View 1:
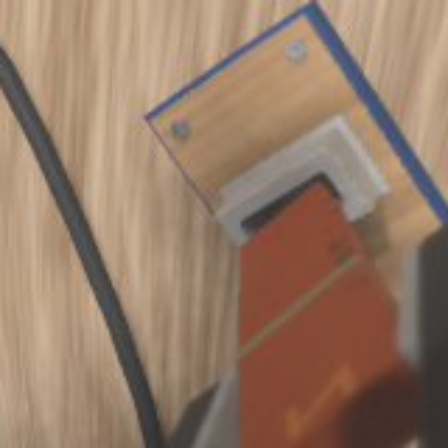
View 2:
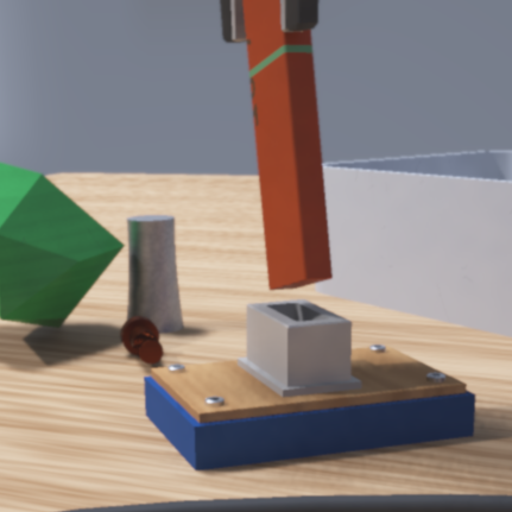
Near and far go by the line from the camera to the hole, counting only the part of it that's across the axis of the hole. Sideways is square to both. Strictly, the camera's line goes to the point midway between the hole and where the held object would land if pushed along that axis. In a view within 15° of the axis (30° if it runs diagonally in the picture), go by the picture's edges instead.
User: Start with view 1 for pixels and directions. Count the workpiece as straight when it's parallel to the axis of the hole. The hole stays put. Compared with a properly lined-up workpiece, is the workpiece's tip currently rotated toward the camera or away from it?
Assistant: The tip is rotated 13.5° away from the camera.
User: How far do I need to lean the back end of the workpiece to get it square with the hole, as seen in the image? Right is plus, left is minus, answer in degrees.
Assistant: -8.7°
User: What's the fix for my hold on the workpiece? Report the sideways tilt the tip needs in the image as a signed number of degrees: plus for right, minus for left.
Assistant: 8.7°
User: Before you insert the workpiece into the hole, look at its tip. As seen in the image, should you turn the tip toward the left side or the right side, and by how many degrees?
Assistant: The right side, 8.7 degrees
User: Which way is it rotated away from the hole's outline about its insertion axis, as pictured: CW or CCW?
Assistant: CCW
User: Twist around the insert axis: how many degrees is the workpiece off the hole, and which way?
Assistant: 5.3°, counterclockwise
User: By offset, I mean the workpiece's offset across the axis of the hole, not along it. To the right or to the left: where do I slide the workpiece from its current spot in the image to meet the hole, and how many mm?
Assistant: To the left, 1 mm
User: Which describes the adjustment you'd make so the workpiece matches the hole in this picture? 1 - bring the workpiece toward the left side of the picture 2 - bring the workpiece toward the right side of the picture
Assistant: 1
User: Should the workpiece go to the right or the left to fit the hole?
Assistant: It should go to the left.
